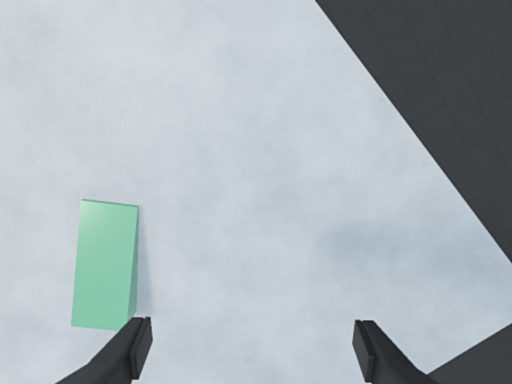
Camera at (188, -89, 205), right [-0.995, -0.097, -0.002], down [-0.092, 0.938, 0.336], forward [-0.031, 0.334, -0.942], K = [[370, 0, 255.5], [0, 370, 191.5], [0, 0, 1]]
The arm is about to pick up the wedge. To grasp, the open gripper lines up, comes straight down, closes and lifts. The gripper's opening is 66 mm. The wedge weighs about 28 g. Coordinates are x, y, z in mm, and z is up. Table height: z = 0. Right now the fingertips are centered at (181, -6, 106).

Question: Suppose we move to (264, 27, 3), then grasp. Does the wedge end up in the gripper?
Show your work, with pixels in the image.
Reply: Open fingertips: (60, 246) and (167, 248)
Their height above the table: 3 mm
Way in: clear.
The fingers overlap it by 9 mm from their tips.
Width at the pads: 34 mm
Once gripped, the pads press on it about 10° from head-on.
Weight: about 28 g
Center of mass: (106, 276), 18 mm horizontally from the middle of where it's gripped
The pads can hold that.
Answer: Yes

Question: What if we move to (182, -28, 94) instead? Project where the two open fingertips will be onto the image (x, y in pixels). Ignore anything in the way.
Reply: (159, 250) and (353, 253)

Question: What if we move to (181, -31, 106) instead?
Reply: (152, 261) and (367, 264)

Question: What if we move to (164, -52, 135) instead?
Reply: (193, 252) and (502, 256)

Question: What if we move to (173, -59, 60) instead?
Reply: (202, 143) and (368, 146)

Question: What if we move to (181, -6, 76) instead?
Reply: (172, 277) and (334, 280)

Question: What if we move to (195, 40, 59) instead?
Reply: (147, 338) and (282, 339)
